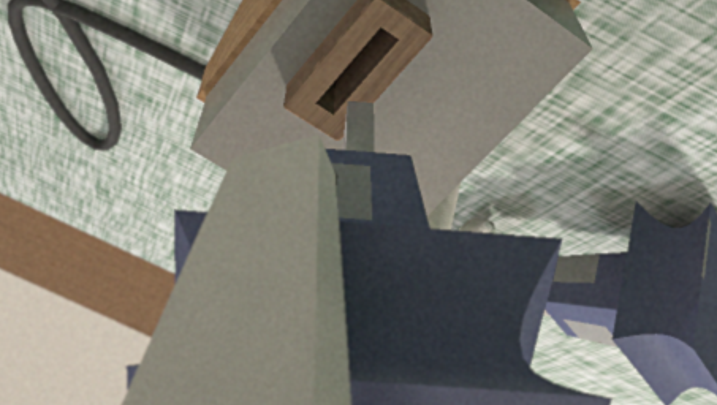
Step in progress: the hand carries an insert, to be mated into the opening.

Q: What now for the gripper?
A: Turn the insert 32° clockwise, as seen from its rear end. Then slide it straight in.
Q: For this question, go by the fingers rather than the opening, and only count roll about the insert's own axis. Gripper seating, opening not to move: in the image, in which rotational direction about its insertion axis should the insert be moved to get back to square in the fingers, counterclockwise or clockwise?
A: Counterclockwise
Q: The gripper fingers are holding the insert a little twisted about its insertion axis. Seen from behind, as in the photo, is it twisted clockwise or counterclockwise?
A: Clockwise
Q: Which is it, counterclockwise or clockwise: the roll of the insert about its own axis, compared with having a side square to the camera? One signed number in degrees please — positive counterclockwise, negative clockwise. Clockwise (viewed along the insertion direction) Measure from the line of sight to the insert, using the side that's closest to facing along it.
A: -4
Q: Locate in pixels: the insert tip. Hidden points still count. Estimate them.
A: [354, 152]
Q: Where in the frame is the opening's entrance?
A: [356, 72]
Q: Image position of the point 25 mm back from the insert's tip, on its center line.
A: [353, 248]
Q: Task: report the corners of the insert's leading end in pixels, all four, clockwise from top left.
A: [347, 100], [372, 102], [361, 201], [338, 199]
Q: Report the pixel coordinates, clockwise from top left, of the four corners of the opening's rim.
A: [380, 26], [399, 39], [333, 115], [315, 103]
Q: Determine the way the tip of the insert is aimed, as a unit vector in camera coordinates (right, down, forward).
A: [0.00, -0.45, 0.89]
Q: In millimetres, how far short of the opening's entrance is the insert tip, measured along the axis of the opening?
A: 28.8 mm
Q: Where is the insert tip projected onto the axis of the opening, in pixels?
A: [355, 152]
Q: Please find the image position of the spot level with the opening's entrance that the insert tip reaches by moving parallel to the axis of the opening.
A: [355, 72]
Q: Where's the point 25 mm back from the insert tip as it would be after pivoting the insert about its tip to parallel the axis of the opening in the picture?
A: [353, 248]
